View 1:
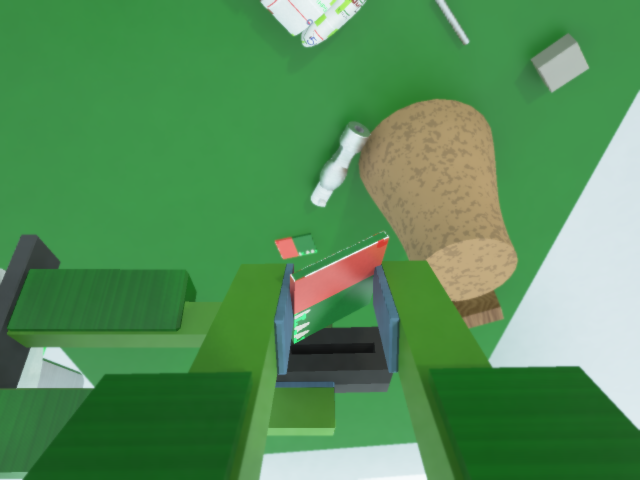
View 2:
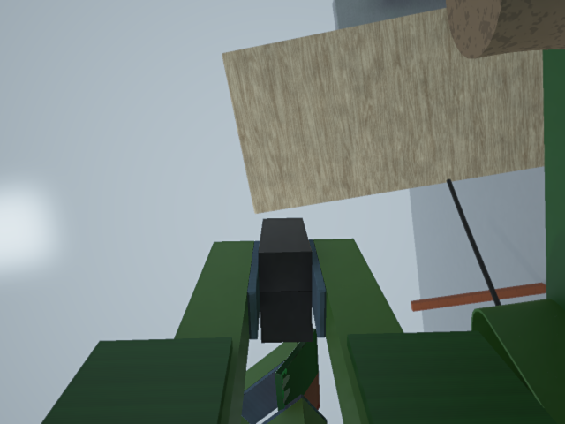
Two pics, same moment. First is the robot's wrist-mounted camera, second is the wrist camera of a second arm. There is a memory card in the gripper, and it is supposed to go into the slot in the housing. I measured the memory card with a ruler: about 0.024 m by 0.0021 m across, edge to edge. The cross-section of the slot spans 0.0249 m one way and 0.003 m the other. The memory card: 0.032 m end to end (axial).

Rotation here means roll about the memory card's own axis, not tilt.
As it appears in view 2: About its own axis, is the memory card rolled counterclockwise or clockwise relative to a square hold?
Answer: Clockwise
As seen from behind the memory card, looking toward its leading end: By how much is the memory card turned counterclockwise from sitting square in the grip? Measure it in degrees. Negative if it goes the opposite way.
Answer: 30
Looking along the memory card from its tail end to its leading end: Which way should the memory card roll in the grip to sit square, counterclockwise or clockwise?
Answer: Clockwise
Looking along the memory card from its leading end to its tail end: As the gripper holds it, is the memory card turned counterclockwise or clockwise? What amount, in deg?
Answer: Clockwise, 30 degrees
